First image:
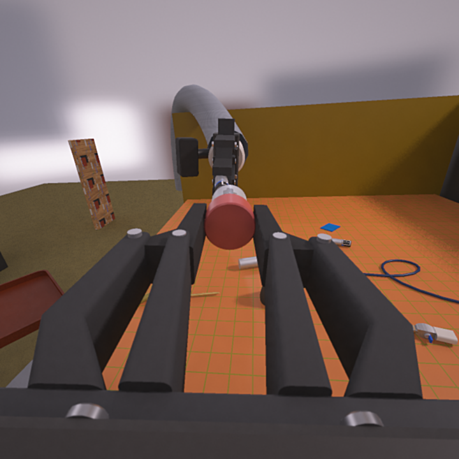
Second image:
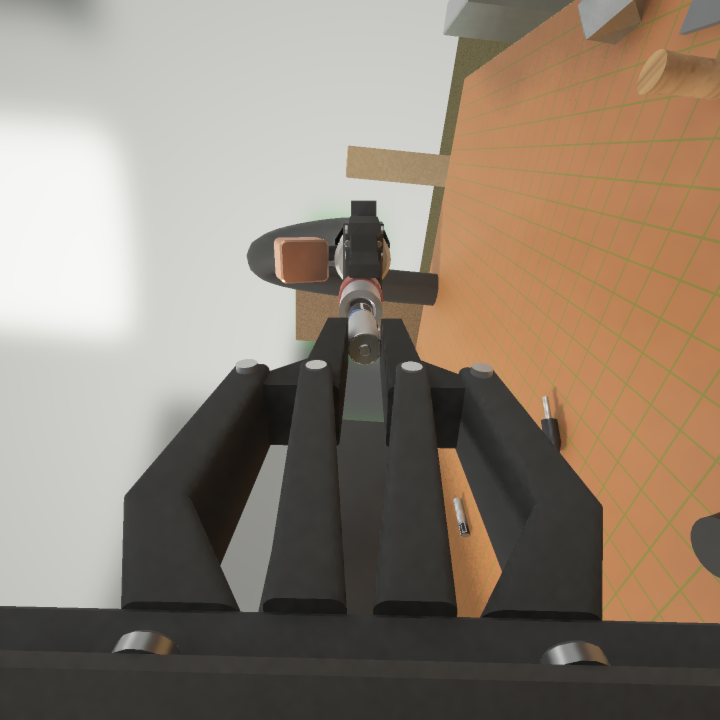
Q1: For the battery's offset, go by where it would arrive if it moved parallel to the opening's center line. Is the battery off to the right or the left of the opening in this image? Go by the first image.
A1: The left
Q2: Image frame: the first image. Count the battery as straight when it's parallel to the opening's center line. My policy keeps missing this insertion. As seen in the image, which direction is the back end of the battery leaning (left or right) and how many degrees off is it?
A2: Left, 2 degrees
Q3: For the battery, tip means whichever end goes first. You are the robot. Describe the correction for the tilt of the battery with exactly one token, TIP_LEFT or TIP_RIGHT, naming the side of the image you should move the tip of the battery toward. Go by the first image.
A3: TIP_LEFT
